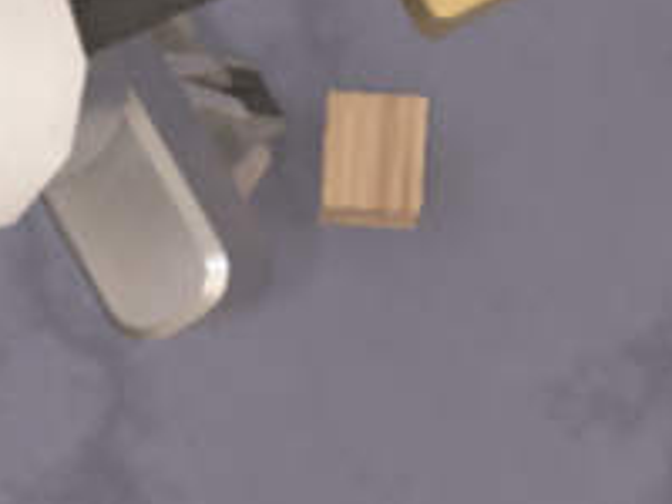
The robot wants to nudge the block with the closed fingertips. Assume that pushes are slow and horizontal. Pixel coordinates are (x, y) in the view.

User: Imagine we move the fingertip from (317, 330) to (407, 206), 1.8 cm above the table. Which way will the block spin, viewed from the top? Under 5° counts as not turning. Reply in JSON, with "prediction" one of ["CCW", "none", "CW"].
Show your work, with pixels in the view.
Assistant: In the view, it goes mostly up.
The center of mass is at (372, 161).
The push's line passes right of the center of mass.
Pushing up, right of the center of mass, turns it counterclockwise.
Answer: {"prediction": "CCW"}
